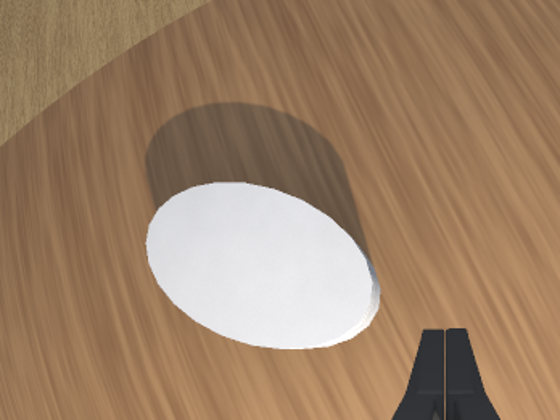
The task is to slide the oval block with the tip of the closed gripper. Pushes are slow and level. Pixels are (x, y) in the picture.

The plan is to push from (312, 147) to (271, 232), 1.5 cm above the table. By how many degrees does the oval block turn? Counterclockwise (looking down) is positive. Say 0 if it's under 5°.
0
